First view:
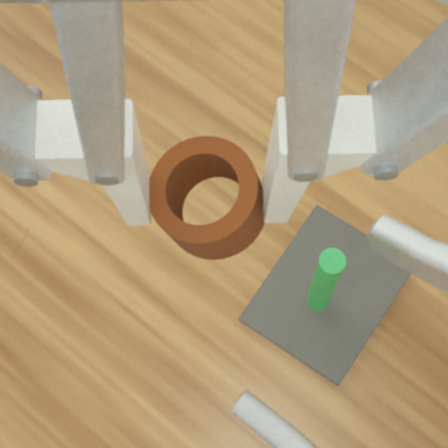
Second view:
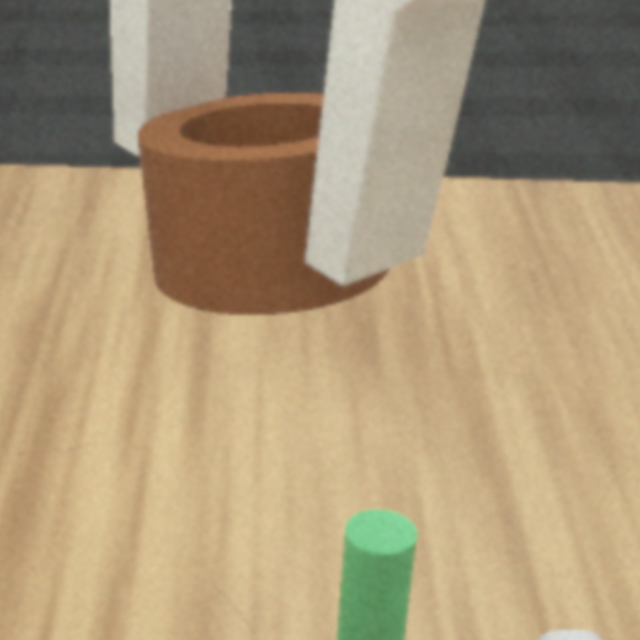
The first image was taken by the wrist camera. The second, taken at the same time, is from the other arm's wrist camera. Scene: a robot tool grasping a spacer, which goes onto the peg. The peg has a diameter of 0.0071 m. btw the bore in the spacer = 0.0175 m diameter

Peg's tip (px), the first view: [332, 260]
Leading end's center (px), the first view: [216, 209]
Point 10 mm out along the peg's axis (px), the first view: [336, 250]
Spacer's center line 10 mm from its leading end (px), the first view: [207, 197]
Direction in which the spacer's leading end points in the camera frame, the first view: [0.20, 0.23, 0.95]
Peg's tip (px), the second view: [381, 530]
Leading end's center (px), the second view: [272, 270]
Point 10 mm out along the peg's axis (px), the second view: [389, 446]
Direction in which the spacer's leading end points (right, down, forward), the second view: [0.07, 0.88, 0.47]
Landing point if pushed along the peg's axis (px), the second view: [268, 371]
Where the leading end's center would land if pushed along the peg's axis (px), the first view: [219, 225]
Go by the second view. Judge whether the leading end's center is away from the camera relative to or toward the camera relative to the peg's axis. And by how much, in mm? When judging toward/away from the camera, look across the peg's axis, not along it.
29 mm away
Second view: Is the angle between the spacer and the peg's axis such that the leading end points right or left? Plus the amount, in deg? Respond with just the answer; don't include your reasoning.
6° right
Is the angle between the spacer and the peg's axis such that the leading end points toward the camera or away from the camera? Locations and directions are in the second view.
Toward
